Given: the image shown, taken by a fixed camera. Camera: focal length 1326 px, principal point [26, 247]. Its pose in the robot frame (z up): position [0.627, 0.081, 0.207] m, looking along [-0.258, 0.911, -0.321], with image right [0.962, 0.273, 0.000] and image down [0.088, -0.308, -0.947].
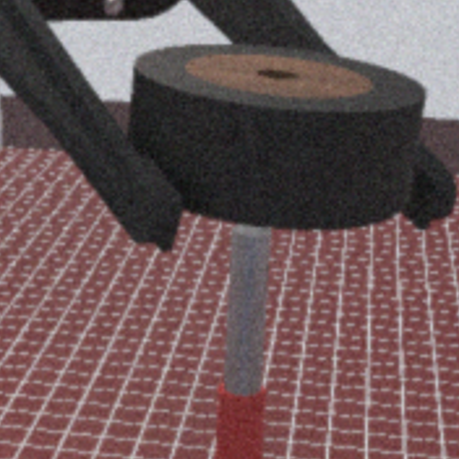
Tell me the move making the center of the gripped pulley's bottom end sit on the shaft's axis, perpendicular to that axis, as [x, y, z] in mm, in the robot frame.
[-1.9, 1.5, 0.0]

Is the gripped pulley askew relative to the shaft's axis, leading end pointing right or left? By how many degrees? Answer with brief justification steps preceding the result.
Leading end at [263, 184]
20 mm back along its center line: [277, 79]
If it were straight, that would be at [269, 78]
The difference has a component of 7.7 px right
At about 5.58 px/mm, that's 7.7 / 5.58 = 1.4 mm
Its tail end leans asin(1.4 / 20) = 4° that way, so its leading end points left
Answer: left, 4 deg

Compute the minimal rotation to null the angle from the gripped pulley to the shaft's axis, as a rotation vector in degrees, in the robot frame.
[-1, -4, 0]

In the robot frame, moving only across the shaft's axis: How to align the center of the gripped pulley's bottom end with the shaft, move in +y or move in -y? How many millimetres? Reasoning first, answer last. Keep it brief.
Move right ≈ -1.7 mm, along [1.00, 0.10, 0.00]
Move away from the camera ≈ 1.7 mm, along [-0.10, 1.00, 0.00]
y: -1.7 × 0.1 + 1.7 × 1.0 = 1.5 mm
Answer: +y, 1.5 mm

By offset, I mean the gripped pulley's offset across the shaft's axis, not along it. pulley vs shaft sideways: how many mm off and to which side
1.7 mm, right

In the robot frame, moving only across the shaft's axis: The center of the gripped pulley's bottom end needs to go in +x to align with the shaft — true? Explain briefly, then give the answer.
Move right ≈ -1.7 mm, along [1.00, 0.10, 0.00]
Move away from the camera ≈ 1.7 mm, along [-0.10, 1.00, 0.00]
x: -1.7 × 1.0 + 1.7 × -0.1 = -1.9 mm
Answer: no
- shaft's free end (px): [251, 229]
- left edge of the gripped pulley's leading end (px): [124, 168]
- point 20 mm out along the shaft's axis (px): [257, 127]
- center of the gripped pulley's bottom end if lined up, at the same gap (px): [254, 181]
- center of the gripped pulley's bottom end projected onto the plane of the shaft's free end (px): [260, 233]
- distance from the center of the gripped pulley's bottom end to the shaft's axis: 2.4 mm
